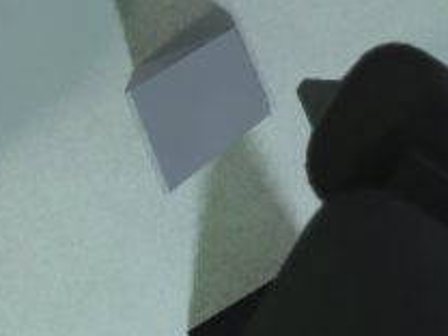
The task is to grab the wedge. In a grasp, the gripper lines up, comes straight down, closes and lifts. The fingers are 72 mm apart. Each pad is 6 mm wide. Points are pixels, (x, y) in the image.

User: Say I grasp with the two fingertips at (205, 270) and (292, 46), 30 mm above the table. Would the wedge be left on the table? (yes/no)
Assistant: yes
